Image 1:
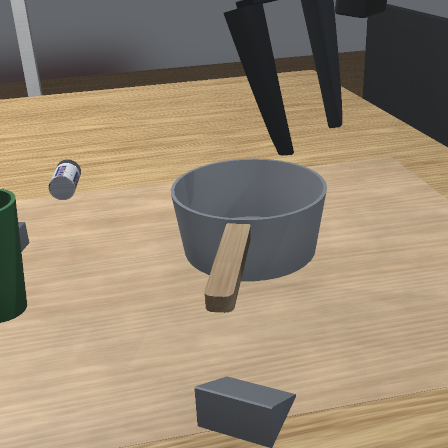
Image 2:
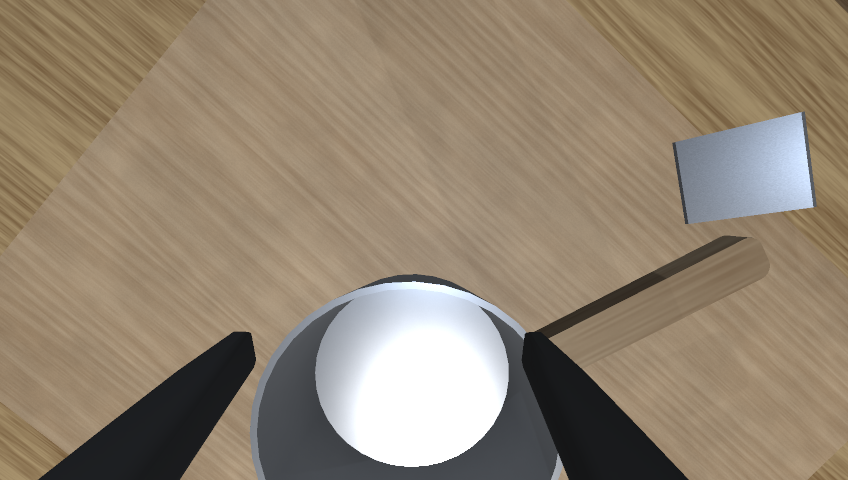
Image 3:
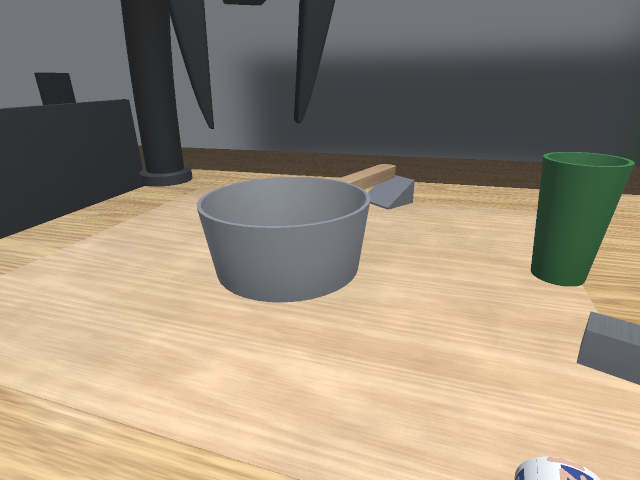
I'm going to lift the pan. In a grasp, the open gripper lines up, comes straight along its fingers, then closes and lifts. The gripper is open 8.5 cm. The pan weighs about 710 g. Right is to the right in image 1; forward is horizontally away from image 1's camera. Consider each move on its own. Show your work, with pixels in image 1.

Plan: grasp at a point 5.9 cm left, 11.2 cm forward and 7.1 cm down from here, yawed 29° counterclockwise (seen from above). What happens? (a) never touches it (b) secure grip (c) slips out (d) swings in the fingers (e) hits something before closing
Open fingertips: (241, 184) and (249, 157)
Their height above the table: 5.8 cm
Way in: clear.
The fingers overlap it by 1.4 cm from their tips.
Width at the pads: 0.6 cm
Once gripped, the pads press on it about 10° from head-on.
Weight: about 710 g
Center of mass: (248, 227)
That's more twist than the pads can resist.
Answer: d

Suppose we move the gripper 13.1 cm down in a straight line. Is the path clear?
Path of the gripper's tip: (312, 140) to (309, 265)
Height above the table: 12.8 cm to -0.3 cm
After 5.8 cm, a finger hits the pan at (282, 215).
Answer: No.
